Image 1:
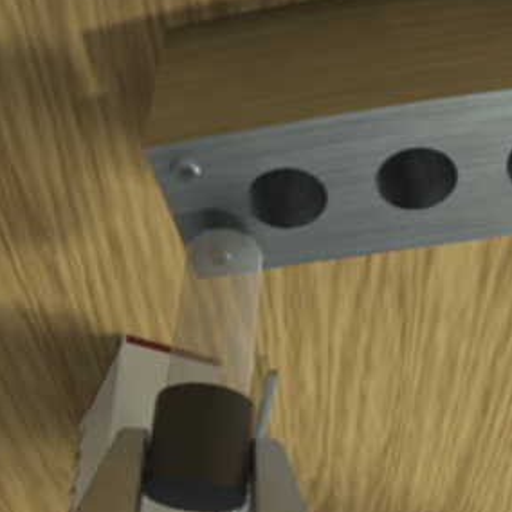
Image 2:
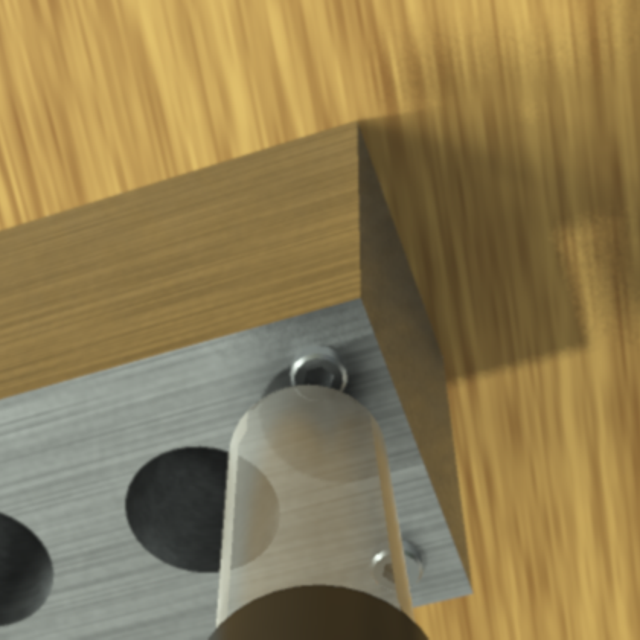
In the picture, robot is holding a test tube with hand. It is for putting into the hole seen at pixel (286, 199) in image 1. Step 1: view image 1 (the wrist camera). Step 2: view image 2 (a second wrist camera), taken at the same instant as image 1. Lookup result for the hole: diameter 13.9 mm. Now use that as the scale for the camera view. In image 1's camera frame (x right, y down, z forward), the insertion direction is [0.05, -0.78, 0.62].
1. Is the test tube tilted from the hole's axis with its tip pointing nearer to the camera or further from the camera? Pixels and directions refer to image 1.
Nearer
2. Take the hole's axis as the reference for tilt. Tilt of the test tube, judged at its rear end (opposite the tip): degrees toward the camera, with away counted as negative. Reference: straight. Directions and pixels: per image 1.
-8°
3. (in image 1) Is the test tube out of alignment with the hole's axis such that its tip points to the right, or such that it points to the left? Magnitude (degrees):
4° right
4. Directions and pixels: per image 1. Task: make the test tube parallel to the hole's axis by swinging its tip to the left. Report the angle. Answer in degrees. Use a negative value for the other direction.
4
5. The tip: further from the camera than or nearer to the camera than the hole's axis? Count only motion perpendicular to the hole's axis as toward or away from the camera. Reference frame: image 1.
Further
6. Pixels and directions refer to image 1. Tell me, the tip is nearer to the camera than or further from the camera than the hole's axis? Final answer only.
Further
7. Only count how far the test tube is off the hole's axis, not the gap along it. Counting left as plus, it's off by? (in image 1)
10 mm
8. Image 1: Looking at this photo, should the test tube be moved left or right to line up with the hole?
It should be moved right.
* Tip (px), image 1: [225, 249]
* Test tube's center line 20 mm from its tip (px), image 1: [212, 350]
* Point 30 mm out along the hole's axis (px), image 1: [288, 340]
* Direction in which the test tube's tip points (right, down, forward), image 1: [0.11, -0.86, 0.50]
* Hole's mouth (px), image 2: [202, 511]
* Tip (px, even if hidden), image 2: [307, 451]
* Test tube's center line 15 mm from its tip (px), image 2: [312, 556]
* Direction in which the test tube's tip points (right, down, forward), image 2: [0.02, -0.22, 0.97]
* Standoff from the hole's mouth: 4 mm
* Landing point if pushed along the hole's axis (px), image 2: [308, 424]
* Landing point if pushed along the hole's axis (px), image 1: [226, 234]
